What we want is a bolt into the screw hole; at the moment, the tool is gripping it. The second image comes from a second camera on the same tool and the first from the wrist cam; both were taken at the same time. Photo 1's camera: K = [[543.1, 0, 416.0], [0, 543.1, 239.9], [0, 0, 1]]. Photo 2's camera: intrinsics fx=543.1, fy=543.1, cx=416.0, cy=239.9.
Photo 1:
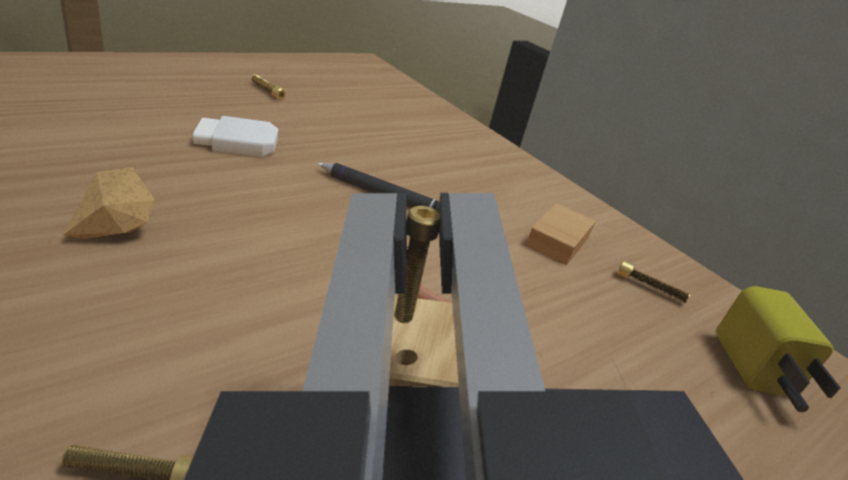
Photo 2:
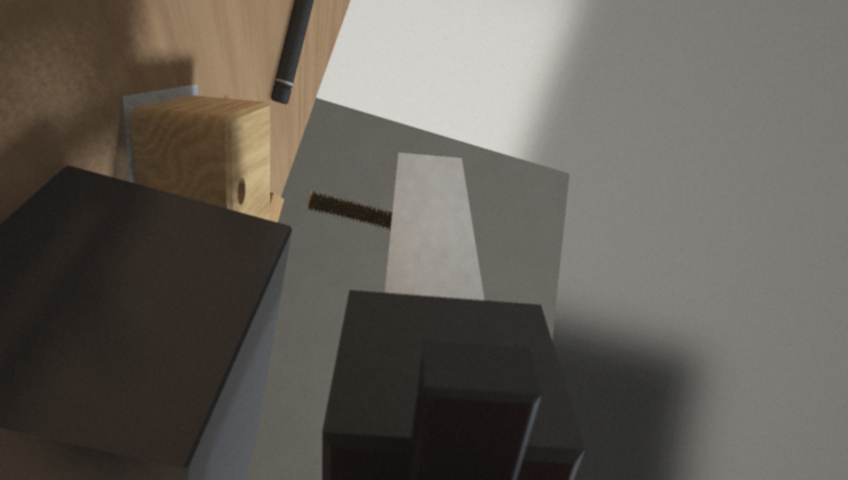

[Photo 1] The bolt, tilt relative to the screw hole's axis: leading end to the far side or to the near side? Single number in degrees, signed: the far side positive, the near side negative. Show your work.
Leading end at (403, 317)
30 mm back along its center line: (421, 233)
If it were straight, that would be at (400, 231)
The difference has a component of 0.9 px to the near side
At about 1.85 px/mm, that's 0.9 / 1.85 = 0.5 mm
Its back end leans asin(0.5 / 30) = 1° that way, so its leading end points to the far side
=> 1

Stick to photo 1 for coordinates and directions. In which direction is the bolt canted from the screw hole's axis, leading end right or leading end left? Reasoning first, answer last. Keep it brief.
Leading end at (403, 317)
30 mm back along its center line: (421, 233)
If it were straight, that would be at (400, 231)
The difference has a component of 20.3 px right
At about 3.66 px/mm, that's 20.3 / 3.66 = 5.5 mm
Its back end leans asin(5.5 / 30) = 11° that way, so its leading end points left
=> left

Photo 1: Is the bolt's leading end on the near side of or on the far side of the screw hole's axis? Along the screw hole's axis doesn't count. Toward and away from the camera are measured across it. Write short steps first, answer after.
Photo 1: leading end at (403, 317), screw hole at (406, 357)
Photo 2: leading end at (309, 199), screw hole at (241, 191)
Let g be the gap along the axis, d the offset away from photo 1's camera, and s the offset to the right in photo 1
s ≈ -0.7 mm
In photo 1 it looks 11.7 mm out along the axis: 0.73 g + 0.69 d = 11.7
In photo 2 it looks 17.2 mm out along the axis: 0.96 g + 0.24 d + 0.14 s = 17.2
Solving: g = 18.7 mm, d = -2.9 mm
=> near side
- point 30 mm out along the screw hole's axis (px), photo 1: (404, 281)
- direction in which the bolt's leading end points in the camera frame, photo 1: [-0.18, 0.84, 0.52]
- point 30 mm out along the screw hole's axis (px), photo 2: (353, 200)
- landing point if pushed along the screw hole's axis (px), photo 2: (238, 194)
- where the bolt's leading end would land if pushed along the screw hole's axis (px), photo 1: (404, 363)
